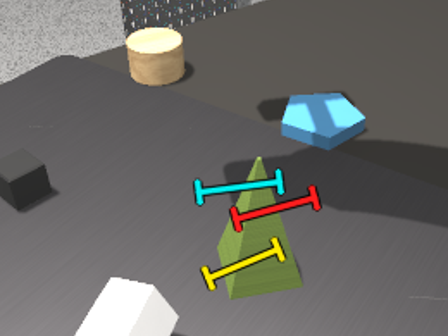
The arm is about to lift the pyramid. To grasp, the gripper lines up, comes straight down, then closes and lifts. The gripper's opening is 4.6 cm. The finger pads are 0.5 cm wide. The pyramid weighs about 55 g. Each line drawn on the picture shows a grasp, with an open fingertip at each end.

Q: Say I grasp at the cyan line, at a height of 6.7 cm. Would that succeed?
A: Yes.
